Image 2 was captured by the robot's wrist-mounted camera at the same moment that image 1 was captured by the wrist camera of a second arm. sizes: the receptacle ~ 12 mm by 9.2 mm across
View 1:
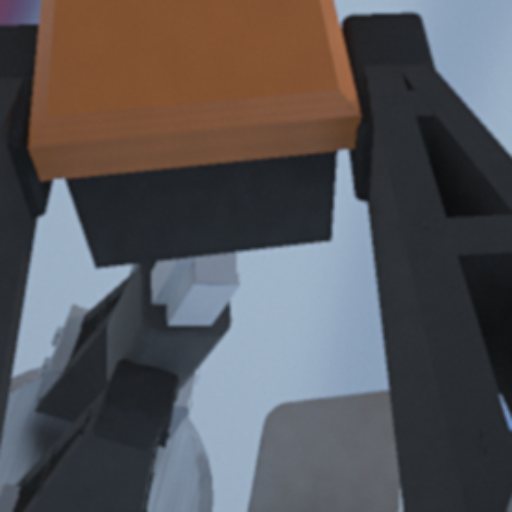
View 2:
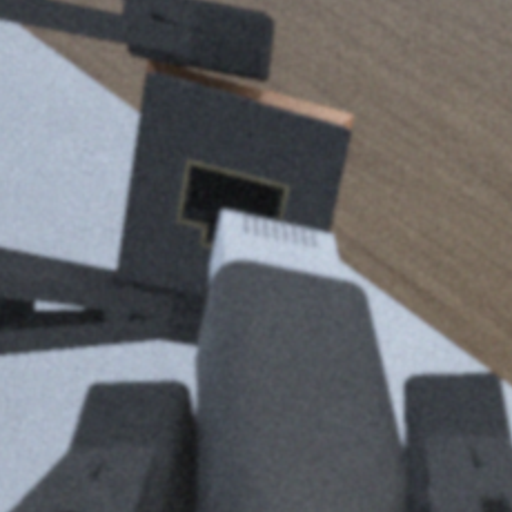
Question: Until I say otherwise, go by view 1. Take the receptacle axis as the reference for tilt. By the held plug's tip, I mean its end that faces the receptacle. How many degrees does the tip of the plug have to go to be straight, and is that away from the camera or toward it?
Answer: 7°, away from the camera
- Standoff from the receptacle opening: 25.6 mm

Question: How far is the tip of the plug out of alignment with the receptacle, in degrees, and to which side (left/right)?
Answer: 19 degrees, right
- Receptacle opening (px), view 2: x=233, y=203
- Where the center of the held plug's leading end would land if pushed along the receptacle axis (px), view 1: x=199, y=130
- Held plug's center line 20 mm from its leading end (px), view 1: x=179, y=302

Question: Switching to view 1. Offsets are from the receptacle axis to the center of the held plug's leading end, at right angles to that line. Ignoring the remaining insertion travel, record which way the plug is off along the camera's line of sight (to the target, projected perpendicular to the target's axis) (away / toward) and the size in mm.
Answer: Away, 4.5 mm

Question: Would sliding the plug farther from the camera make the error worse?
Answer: Yes
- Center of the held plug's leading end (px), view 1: x=214, y=246
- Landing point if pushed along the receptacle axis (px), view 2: x=267, y=218
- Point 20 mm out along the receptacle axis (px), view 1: x=219, y=252
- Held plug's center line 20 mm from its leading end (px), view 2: x=285, y=360
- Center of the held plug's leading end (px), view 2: x=271, y=249
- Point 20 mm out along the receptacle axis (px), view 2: x=230, y=225

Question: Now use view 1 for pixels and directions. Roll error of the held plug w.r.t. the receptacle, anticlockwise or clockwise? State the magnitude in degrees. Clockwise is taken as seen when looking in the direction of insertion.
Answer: 1° clockwise

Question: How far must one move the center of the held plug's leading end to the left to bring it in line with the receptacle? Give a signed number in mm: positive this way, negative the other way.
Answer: -0.5
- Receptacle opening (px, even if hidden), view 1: x=208, y=160

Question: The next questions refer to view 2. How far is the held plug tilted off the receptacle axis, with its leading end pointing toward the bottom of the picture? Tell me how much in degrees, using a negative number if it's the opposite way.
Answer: -21

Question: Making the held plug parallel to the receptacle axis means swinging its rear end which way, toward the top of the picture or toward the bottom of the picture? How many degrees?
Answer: 21° up
